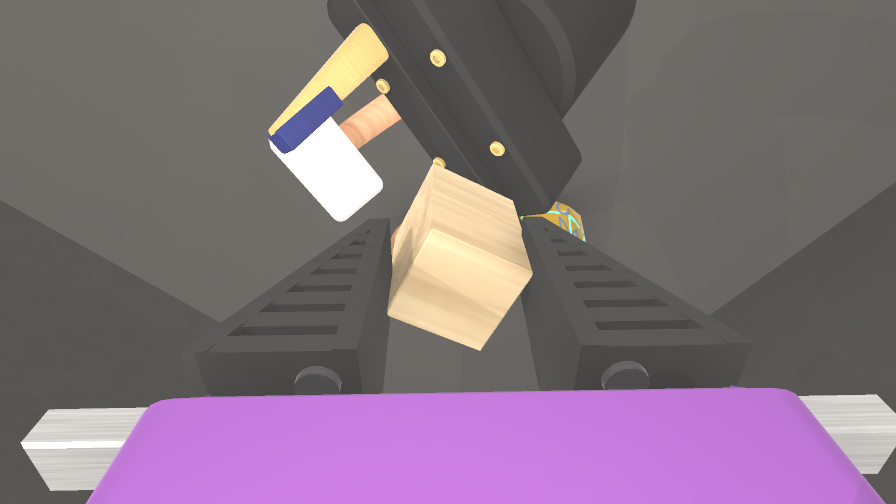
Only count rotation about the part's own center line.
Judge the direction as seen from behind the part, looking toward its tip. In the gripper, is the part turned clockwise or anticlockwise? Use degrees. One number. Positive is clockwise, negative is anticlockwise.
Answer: 27

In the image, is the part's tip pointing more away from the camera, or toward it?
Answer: away
